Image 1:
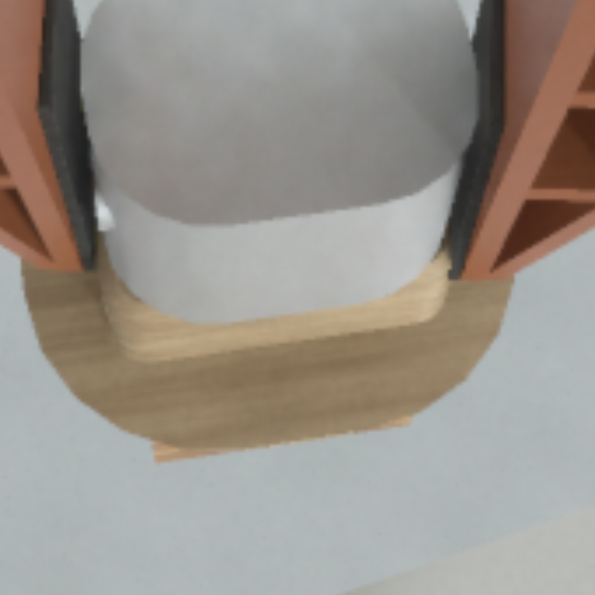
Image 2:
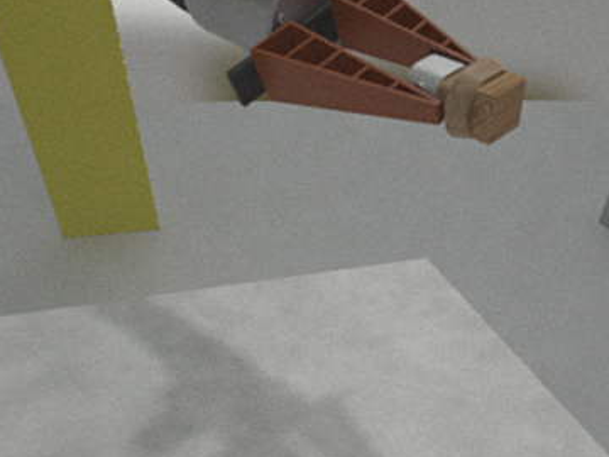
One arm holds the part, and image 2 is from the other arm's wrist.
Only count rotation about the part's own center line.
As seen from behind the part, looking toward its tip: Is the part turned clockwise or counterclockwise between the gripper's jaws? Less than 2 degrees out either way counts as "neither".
counterclockwise
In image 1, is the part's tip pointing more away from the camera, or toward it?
away
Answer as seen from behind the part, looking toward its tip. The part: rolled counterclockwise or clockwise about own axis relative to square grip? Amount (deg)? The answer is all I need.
11 degrees counterclockwise
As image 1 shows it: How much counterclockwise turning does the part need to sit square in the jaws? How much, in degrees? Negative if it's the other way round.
-11
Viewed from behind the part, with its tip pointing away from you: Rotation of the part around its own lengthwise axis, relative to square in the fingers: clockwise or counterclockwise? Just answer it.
counterclockwise
